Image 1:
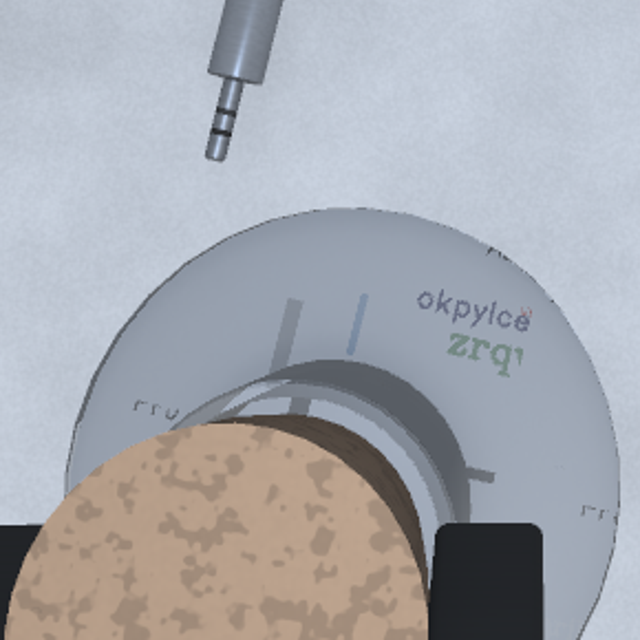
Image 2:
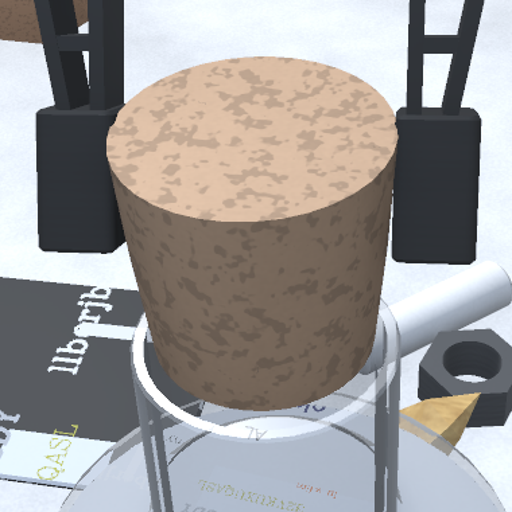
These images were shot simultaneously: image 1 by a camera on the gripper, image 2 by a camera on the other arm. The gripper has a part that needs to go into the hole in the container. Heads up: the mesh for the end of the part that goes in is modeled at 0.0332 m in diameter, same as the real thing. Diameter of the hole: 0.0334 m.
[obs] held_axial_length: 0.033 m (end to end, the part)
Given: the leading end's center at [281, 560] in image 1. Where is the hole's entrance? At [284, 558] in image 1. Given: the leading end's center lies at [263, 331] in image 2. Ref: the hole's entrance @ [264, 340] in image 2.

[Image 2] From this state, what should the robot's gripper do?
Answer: It's lined up and straight, so guide it straight in.
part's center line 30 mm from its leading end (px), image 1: [223, 633]
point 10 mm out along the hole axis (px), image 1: [267, 578]
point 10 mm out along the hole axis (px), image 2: [261, 285]
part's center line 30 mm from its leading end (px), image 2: [252, 150]
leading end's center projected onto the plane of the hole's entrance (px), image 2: [264, 341]
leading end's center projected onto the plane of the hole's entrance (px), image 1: [284, 557]
